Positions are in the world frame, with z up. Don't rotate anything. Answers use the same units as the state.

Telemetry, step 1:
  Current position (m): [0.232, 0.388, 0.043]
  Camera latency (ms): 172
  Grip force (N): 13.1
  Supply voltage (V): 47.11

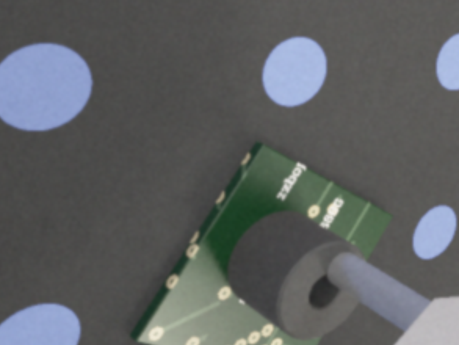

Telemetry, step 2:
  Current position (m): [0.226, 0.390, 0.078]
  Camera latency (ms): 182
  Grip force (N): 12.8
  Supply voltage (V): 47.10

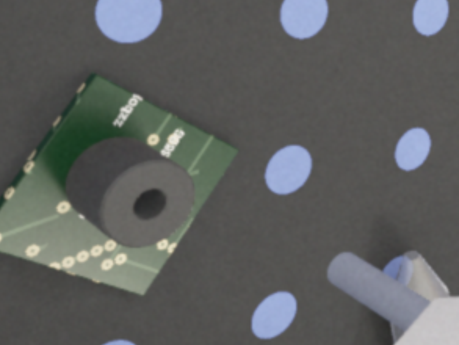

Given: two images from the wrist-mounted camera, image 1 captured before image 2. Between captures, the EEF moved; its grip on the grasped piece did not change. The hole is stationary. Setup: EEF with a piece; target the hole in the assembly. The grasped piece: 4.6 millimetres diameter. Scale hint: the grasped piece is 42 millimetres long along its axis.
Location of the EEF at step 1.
[0.232, 0.388, 0.043]

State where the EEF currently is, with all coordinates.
[0.226, 0.390, 0.078]

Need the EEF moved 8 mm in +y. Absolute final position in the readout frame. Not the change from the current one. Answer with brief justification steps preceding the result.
Now at [0.226, 0.390, 0.078]
Move by [0.000, 0.008, 0.000]
x: 0.226 + 0.000 = 0.226
y: 0.390 + 0.008 = 0.398
z: 0.078 + 0.000 = 0.078
Final answer: [0.226, 0.398, 0.078]
